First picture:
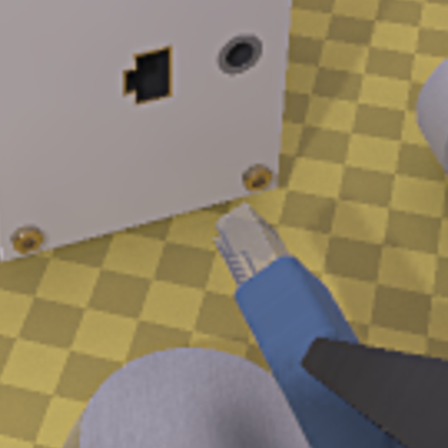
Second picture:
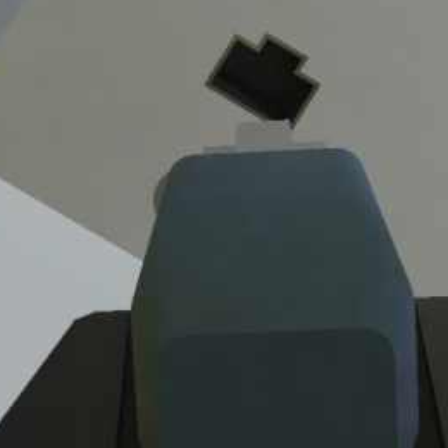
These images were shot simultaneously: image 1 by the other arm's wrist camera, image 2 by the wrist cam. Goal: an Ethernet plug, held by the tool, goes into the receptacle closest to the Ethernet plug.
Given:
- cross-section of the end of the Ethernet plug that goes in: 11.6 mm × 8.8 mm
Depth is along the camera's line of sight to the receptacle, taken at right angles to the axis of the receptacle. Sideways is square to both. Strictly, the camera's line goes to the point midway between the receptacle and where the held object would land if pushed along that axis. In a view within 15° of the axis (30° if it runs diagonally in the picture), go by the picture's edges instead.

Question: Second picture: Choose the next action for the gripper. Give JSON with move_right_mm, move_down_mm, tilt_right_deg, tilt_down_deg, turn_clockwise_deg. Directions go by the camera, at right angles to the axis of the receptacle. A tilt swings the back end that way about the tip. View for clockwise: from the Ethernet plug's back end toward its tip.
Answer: {"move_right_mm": -0.1, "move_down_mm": 0.0, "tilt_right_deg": 0, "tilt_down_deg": 2, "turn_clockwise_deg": 34}
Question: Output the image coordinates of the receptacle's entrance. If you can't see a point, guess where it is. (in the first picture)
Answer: (153, 75)
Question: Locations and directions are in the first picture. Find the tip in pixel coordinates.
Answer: (245, 226)
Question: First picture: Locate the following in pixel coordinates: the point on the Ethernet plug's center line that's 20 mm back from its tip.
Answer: (293, 314)
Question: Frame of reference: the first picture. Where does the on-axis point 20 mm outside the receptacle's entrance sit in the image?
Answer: (192, 139)
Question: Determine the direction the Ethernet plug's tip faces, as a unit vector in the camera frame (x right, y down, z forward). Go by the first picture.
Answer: [-0.27, -0.59, 0.76]
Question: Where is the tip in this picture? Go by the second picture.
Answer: (265, 177)
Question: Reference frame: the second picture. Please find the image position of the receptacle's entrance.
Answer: (262, 84)
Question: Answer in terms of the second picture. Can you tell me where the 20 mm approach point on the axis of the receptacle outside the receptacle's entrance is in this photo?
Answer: (263, 119)
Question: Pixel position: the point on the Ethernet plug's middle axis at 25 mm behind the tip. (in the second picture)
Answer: (269, 256)
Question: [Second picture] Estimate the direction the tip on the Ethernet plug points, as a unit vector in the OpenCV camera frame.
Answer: [0.02, -0.13, 0.99]
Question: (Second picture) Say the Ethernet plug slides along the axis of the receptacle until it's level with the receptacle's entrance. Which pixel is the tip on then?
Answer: (263, 85)
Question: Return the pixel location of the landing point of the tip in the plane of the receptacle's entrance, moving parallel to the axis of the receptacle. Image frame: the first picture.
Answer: (153, 75)
